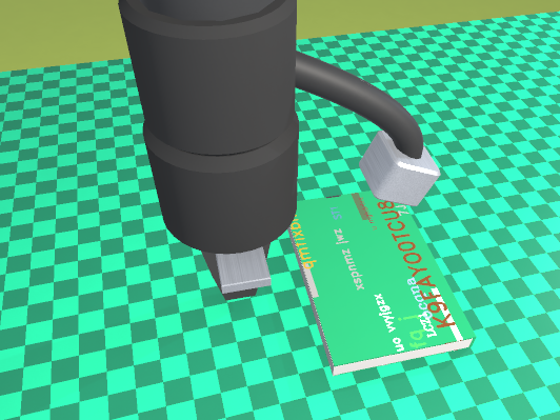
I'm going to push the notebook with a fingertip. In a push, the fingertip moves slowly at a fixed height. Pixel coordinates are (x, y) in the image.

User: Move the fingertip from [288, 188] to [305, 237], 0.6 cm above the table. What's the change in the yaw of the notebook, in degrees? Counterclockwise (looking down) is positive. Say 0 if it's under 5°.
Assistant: 10
